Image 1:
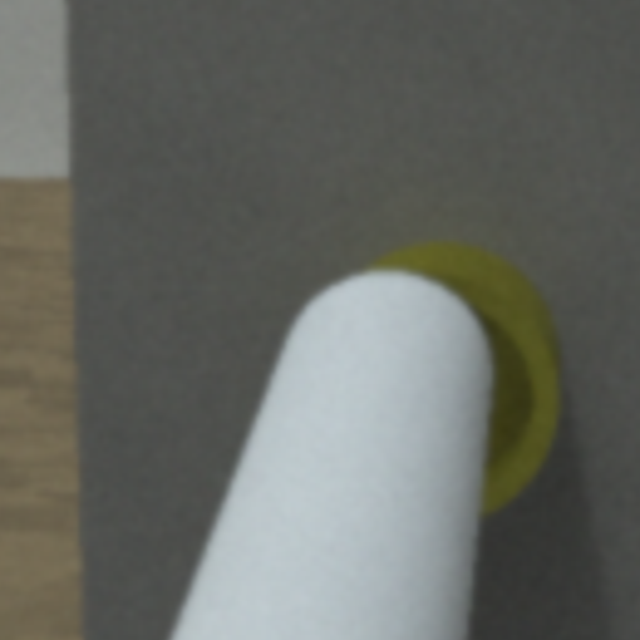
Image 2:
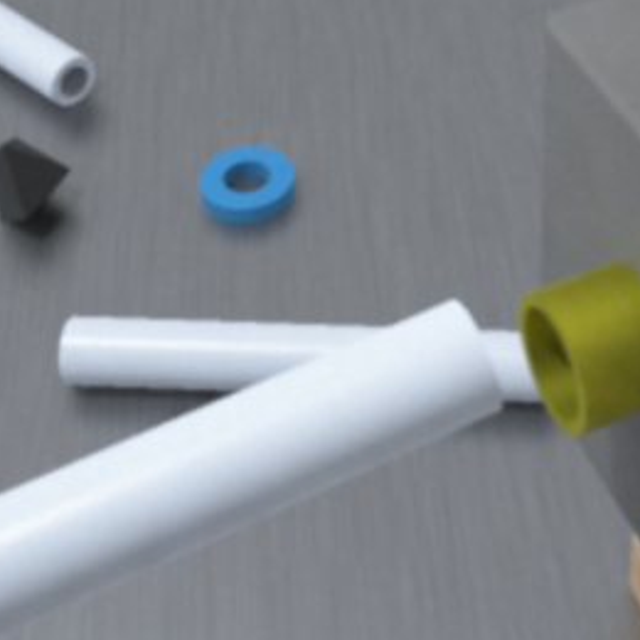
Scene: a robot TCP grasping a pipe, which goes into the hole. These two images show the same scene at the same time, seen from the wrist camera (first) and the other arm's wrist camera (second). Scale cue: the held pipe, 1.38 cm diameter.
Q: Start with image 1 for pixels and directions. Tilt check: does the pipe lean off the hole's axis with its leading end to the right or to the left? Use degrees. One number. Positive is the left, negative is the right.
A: 1
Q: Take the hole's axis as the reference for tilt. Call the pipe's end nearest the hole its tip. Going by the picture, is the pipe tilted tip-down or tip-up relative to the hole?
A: tip-up
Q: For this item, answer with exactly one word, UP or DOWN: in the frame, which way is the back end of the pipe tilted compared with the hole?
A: DOWN
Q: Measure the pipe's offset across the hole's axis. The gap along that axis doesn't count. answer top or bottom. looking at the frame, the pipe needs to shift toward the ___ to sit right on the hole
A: bottom
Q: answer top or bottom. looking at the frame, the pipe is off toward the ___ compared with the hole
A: top
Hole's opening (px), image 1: (429, 401)
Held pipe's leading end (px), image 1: (387, 374)
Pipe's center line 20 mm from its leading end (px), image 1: (359, 490)
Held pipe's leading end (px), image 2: (476, 354)
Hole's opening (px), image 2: (550, 364)
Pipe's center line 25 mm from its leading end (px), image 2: (277, 443)
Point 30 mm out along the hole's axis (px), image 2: (315, 452)
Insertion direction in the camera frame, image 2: [0.91, -0.27, 0.33]
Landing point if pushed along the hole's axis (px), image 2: (543, 330)
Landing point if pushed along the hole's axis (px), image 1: (398, 344)
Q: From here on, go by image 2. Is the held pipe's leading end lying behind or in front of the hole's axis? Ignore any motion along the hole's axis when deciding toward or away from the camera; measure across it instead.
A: In front
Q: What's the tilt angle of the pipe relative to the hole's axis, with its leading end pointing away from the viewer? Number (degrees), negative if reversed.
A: -4
